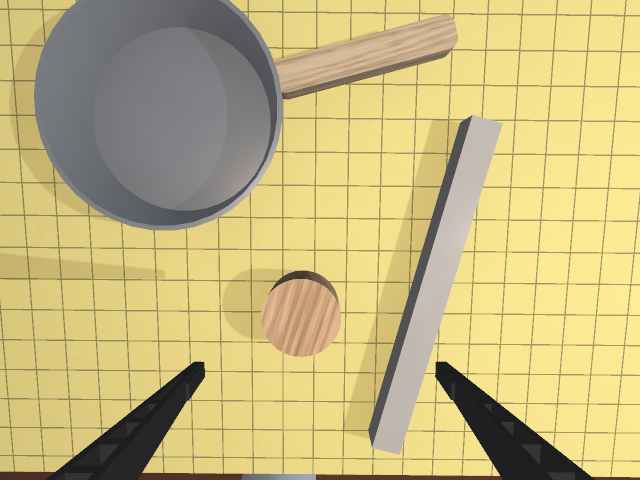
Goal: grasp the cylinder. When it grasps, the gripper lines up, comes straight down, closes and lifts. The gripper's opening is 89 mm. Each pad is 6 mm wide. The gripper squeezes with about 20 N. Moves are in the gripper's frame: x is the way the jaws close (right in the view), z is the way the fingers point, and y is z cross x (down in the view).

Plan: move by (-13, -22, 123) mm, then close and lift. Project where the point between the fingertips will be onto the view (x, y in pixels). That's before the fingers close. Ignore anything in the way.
(302, 260)

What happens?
The fingers miss it, and close on air.

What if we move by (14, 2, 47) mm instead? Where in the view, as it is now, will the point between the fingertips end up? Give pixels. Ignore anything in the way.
(346, 329)

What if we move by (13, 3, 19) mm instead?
(348, 354)

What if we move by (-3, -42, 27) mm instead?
(312, 251)

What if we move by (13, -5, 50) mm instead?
(344, 315)

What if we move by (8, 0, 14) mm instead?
(339, 352)

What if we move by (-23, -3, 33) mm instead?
(273, 329)

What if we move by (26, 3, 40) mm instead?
(371, 336)
